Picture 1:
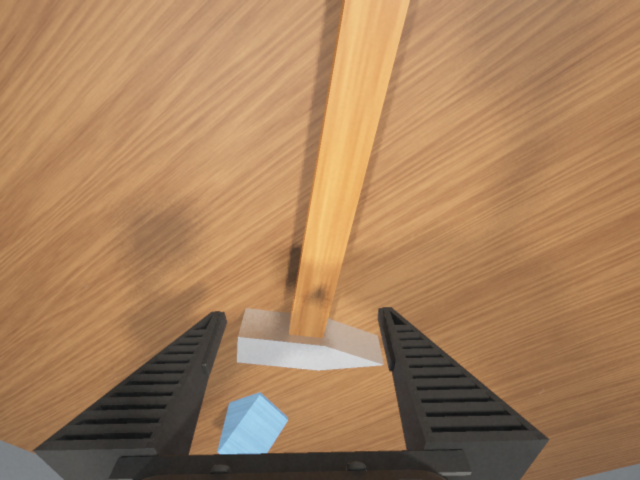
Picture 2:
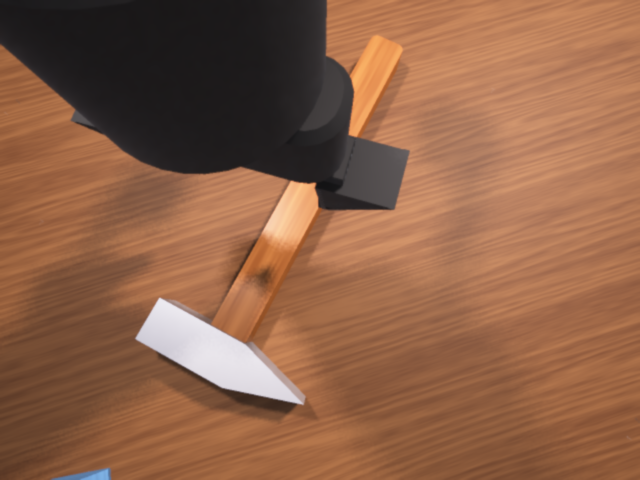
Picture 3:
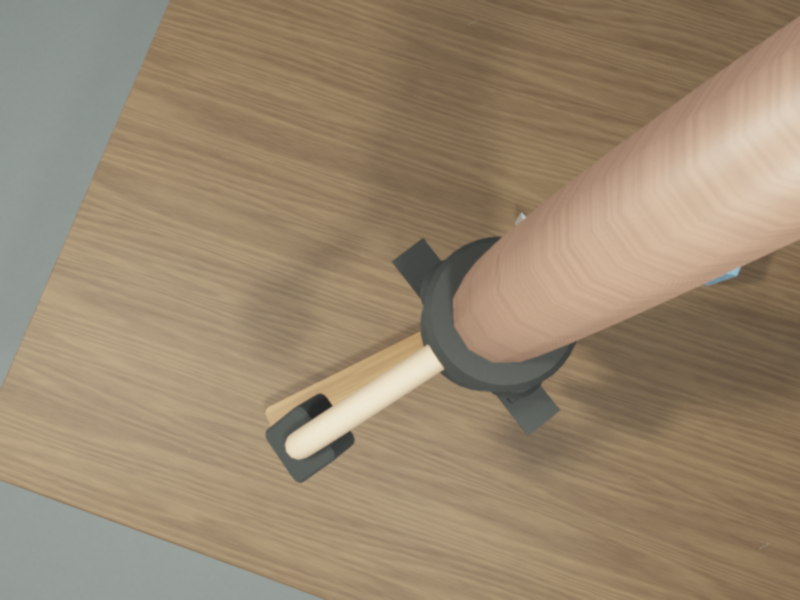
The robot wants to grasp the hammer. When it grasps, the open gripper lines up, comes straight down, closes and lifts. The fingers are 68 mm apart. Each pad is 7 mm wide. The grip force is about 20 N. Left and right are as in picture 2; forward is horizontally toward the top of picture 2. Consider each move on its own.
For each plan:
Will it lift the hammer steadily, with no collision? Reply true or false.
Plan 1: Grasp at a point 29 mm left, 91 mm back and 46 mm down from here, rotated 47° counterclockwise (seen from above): false
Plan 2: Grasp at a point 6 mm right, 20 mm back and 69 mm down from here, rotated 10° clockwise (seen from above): false
